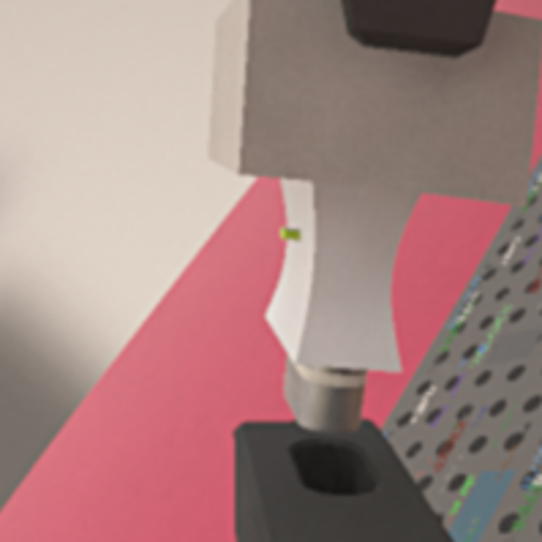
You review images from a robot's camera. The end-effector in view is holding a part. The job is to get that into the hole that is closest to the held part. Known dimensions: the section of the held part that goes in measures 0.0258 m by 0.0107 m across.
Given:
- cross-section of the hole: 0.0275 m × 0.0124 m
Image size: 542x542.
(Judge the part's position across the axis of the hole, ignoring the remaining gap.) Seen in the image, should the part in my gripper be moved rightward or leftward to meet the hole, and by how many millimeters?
Rightward, 2.6 mm

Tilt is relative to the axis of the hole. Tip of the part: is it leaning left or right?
Left.

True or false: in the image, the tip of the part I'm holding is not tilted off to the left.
False

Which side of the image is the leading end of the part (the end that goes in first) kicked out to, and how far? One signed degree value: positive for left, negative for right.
5°
